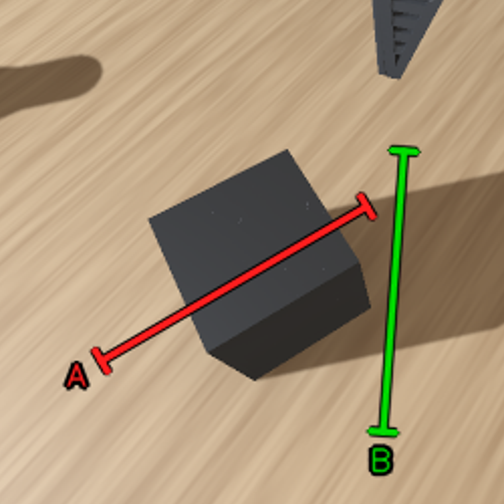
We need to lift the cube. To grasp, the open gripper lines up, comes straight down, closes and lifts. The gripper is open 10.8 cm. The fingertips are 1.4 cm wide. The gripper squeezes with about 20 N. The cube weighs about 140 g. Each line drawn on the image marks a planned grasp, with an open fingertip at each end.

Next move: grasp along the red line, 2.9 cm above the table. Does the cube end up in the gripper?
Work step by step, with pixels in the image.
Open fingertips: [101, 361] and [366, 206]
Way in: clear.
The fingers overlap it by 2.5 cm from their tips.
Width at the pads: 5.3 cm
Once gripped, the pads press on it head-on.
Weight: about 140 g
Center of mass: [270, 268], 0.2 cm horizontally from the middle of where it's gripped
The pads can hold that.
Answer: Yes
